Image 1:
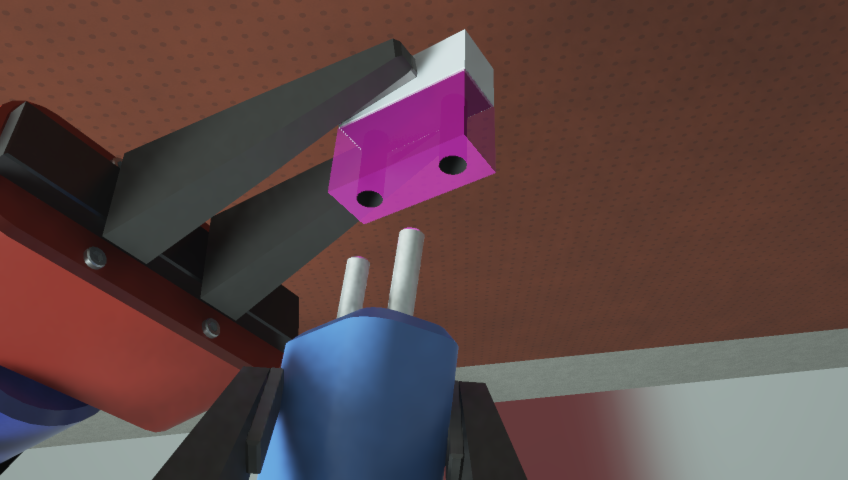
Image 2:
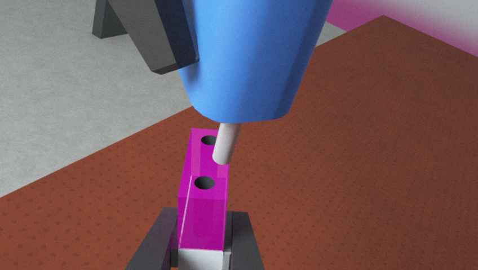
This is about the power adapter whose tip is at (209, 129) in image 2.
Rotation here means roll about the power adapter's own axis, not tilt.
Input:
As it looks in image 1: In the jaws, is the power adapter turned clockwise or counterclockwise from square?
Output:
Clockwise

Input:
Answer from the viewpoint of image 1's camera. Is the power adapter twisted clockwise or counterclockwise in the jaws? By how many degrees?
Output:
30° clockwise

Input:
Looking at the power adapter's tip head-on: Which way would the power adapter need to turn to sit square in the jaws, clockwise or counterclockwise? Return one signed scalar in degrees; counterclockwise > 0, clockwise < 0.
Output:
-30
